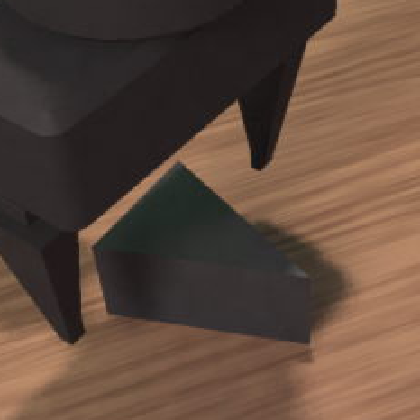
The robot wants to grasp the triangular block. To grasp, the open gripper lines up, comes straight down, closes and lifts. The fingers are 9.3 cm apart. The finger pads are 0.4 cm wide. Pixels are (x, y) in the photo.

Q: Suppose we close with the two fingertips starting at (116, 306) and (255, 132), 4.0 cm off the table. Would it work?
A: No
